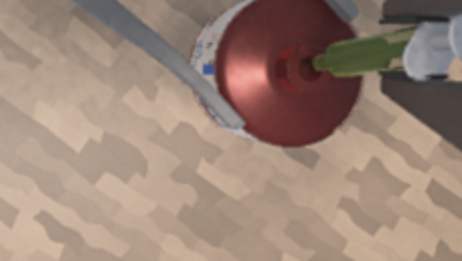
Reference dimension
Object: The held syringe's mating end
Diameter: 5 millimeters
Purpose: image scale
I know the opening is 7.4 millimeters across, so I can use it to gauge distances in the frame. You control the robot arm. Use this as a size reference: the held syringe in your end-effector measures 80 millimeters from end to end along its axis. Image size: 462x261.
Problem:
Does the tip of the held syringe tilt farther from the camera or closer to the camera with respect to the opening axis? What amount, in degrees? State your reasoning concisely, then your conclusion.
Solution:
If it were straight, the held syringe would be seen about 19° from end-on
It's seen about 23° from end-on
Its tail end leans 23 - 19 = 4° farther from the camera, so its tip points closer to the camera
=> Closer, 4°

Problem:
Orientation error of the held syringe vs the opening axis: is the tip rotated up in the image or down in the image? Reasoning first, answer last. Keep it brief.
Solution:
Tip at [319, 63]
50 mm back along its center line: [404, 48]
If it were straight, that would be at [393, 60]
The difference has a component of 11.3 px up in the image
At about 4.45 px/mm, that's 11.3 / 4.45 = 2.5 mm
Its tail end leans asin(2.5 / 50) = 3° that way, so its tip points down in the image
=> Down

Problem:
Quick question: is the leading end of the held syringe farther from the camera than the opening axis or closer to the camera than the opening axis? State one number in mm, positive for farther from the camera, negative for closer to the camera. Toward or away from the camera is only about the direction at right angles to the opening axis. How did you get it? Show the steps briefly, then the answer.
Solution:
Tip at [319, 63], opening at [310, 68]
Gap along the axis ≈ 7.7 mm
Pushed straight in, it lands at [310, 63]
Its miss has a component of 0.4 px farther from the camera
Scale that way ≈ 3.31 px/mm
Offset = 0.4 / 3.31 = 0.1 mm
=> 0.1

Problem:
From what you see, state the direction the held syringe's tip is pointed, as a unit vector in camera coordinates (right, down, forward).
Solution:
[-0.41, 0.12, 0.90]

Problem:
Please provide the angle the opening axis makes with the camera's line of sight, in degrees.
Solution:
19°

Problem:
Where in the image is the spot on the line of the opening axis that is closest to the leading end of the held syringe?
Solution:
[319, 68]
